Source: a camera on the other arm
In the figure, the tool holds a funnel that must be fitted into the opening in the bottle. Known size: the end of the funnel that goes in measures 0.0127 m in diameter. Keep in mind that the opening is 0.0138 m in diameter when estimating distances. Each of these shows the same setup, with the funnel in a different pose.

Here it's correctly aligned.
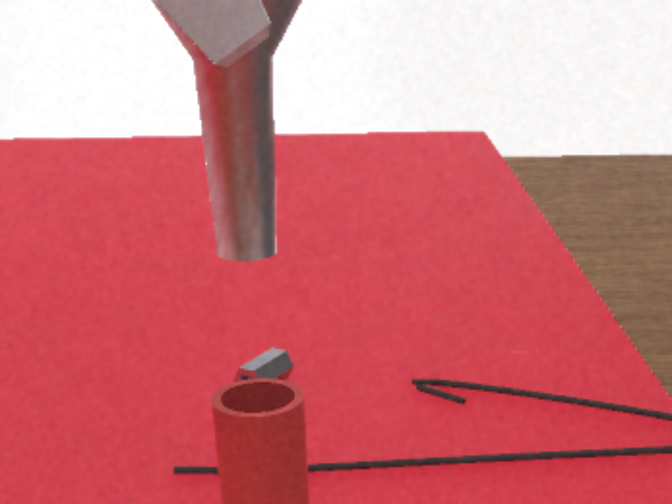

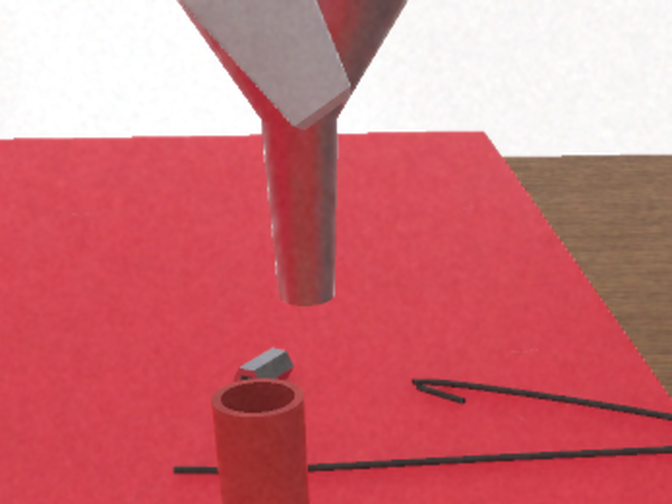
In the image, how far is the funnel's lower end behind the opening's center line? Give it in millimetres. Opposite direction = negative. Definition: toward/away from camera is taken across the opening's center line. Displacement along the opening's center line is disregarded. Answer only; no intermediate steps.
4

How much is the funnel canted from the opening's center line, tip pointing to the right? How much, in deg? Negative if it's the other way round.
0

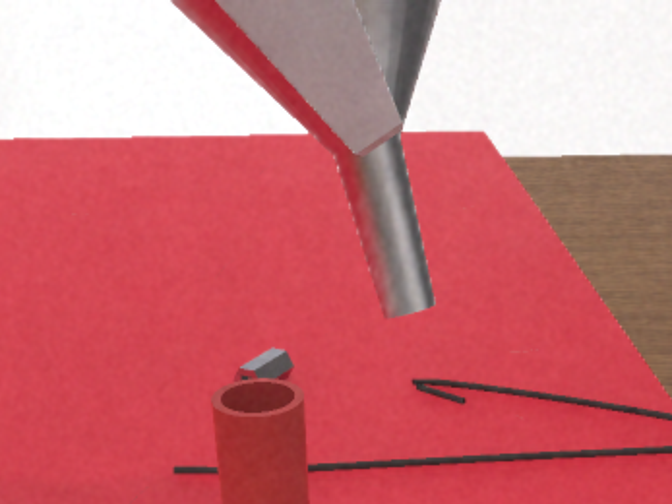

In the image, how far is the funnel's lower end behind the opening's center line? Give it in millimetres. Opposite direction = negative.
10

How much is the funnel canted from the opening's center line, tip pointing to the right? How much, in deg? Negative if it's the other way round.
14

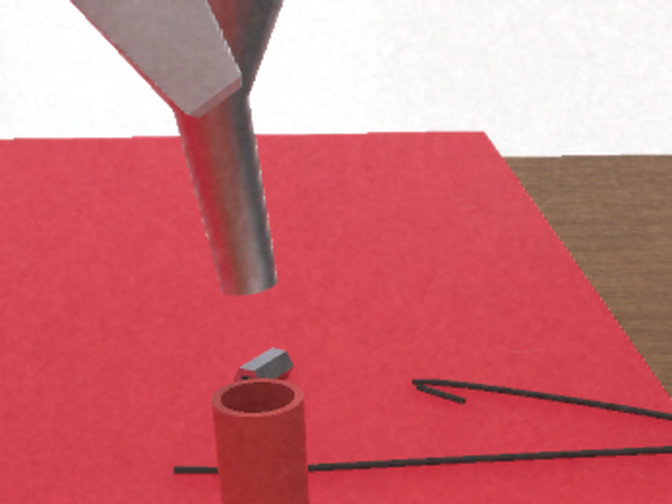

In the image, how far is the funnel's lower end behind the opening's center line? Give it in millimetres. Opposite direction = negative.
2

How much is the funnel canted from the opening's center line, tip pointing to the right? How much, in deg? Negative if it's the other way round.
8

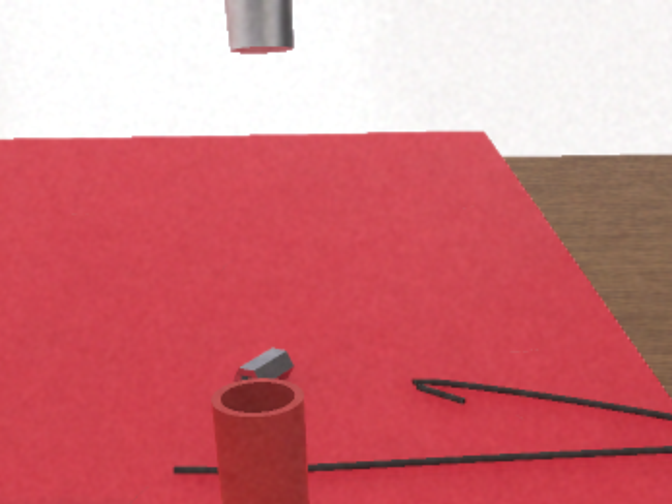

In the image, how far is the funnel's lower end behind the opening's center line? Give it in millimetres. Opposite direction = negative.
0

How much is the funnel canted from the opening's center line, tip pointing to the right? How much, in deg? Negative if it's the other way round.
0

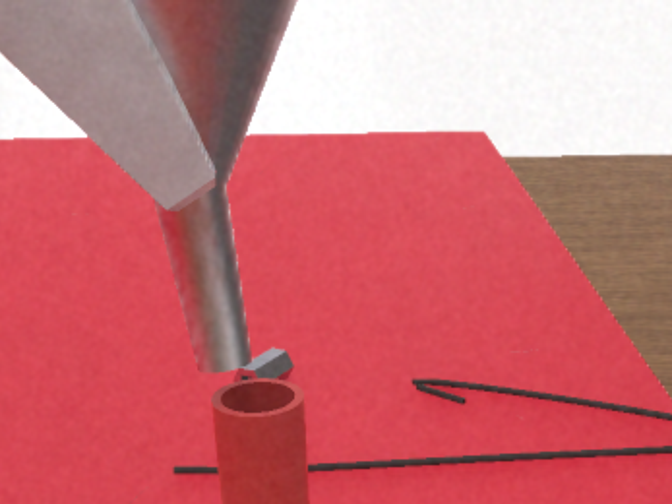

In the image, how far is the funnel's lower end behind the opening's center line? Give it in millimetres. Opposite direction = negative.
2

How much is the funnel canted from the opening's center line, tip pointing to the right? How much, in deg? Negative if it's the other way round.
6

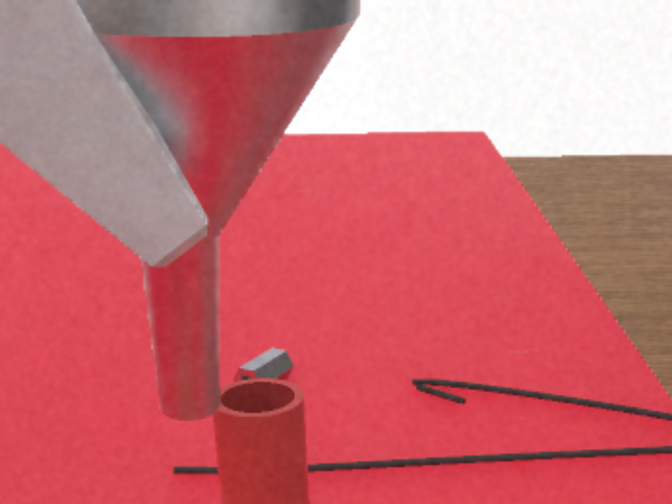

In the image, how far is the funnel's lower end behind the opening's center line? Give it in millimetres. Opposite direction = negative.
-10

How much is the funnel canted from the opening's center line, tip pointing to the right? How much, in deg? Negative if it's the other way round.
-3

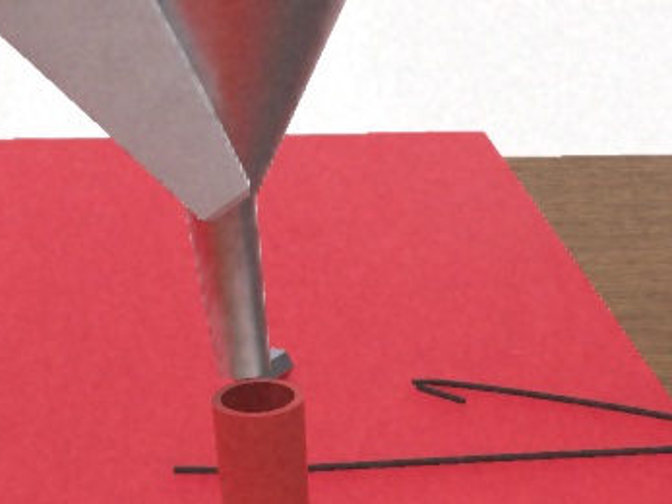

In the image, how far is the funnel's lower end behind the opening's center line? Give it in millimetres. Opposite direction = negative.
4

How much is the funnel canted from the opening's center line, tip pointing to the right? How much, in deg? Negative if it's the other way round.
3
